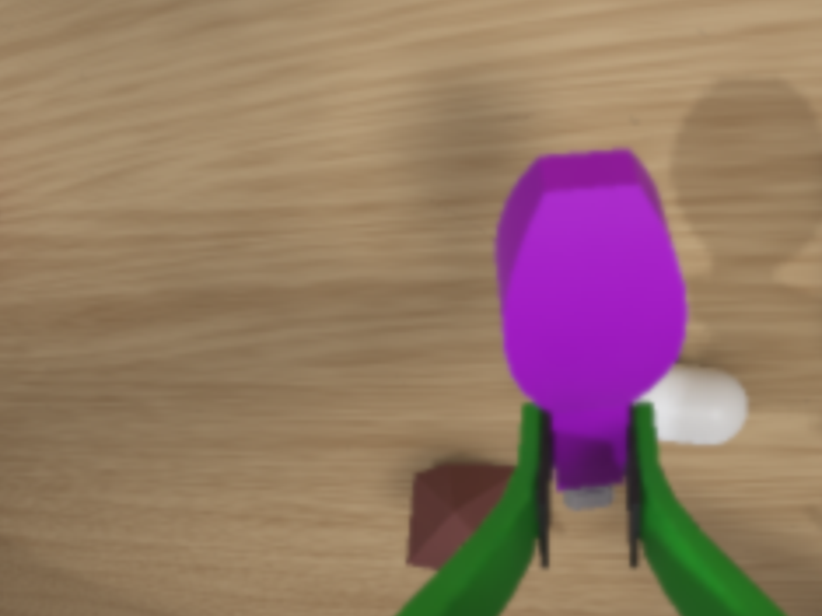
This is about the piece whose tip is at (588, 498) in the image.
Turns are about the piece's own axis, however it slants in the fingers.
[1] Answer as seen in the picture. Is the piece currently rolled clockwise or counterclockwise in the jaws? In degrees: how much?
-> counterclockwise, 8 deg
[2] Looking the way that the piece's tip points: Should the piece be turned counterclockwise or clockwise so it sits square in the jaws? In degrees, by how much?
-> clockwise, 8 deg
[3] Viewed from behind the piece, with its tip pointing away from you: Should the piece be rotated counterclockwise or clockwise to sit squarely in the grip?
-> clockwise
